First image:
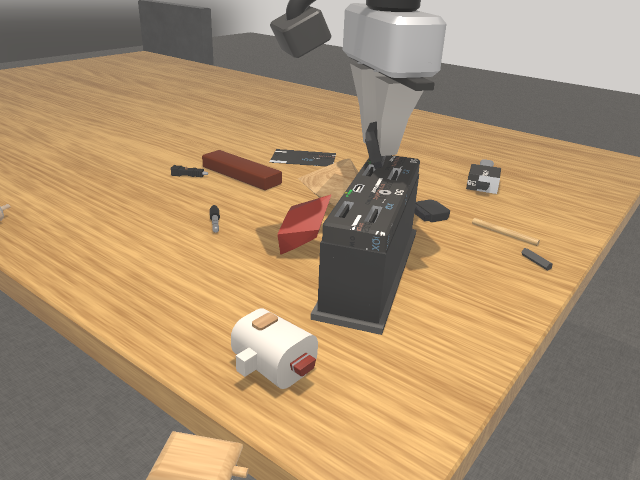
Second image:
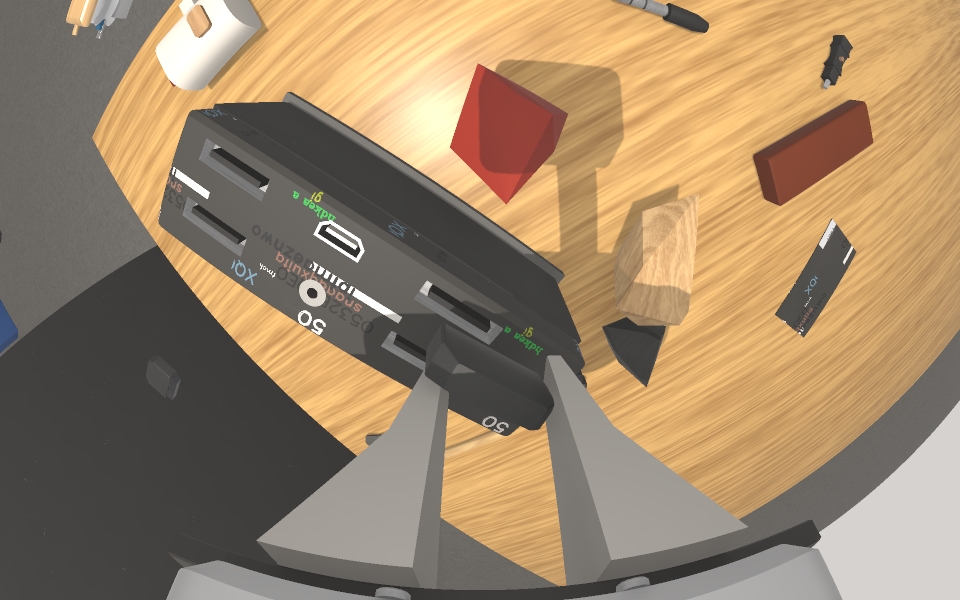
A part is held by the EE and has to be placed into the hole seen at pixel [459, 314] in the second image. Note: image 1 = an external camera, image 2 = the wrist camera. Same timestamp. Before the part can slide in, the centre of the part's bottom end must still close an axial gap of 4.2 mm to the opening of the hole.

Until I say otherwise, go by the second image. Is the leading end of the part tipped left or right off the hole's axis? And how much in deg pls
left, 5°
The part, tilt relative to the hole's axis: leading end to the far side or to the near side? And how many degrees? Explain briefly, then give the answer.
Leading end at (481, 355)
30 mm back along its center line: (495, 393)
If it were straight, that would be at (481, 421)
The difference has a component of 24.8 px to the near side
At about 2.77 px/mm, that's 24.8 / 2.77 = 9.0 mm
Its rear end leans asin(9.0 / 30) = 17° that way, so its leading end points to the far side
=> far side, 17°
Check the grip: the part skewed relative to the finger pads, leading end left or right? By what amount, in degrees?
left, 6°
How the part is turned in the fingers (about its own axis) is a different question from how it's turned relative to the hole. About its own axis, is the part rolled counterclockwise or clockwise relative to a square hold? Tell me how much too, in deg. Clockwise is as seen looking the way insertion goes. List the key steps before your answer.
Across its leading end, its midline runs from (475, 365) to (487, 346)
Square in the fingers, that would run from (481, 366) to (481, 345)
So it's rolled about 31° clockwise
=> clockwise, 31°
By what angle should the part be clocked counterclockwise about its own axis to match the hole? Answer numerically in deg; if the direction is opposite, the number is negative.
-4
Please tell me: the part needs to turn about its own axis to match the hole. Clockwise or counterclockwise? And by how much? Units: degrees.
clockwise, 4°
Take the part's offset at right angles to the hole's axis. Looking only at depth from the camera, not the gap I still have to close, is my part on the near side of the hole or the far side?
It's on the far side.
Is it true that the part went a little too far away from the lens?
Yes
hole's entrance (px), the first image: (369, 170)
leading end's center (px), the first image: (380, 161)
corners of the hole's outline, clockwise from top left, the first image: (369, 164), (377, 165), (370, 176), (361, 175)
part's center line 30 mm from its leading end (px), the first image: (372, 130)
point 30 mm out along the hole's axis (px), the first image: (372, 137)
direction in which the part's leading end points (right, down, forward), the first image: [0.28, 0.85, 0.45]
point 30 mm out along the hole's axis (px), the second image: (453, 372)
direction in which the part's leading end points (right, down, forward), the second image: [-0.11, -0.17, 0.98]
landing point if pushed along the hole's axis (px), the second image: (481, 348)
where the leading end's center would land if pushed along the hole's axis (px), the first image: (380, 166)
